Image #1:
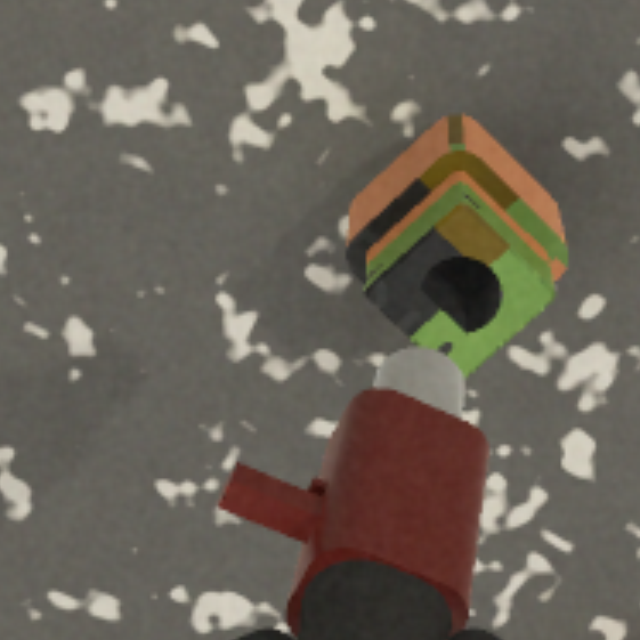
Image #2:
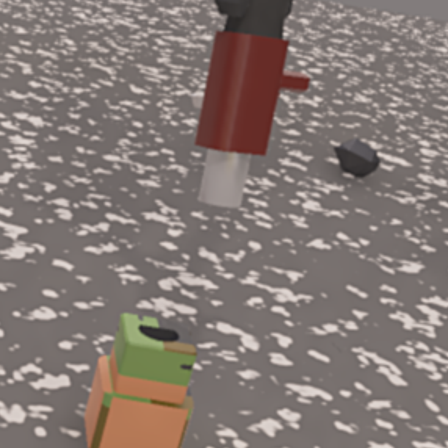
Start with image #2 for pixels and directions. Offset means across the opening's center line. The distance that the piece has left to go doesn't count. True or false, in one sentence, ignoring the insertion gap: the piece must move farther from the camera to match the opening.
False, it must not move farther from the camera.

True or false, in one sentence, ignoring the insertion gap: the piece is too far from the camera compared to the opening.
True, it is too far from the camera.

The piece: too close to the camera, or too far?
Too far

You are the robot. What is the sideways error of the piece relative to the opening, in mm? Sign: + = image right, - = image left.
+4.2 mm

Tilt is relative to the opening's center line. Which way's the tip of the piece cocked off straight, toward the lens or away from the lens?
Toward

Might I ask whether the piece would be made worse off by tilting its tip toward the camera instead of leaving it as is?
Yes

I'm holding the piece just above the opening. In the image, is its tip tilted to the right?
Yes

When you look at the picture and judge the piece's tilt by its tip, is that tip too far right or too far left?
The tip is too far right.
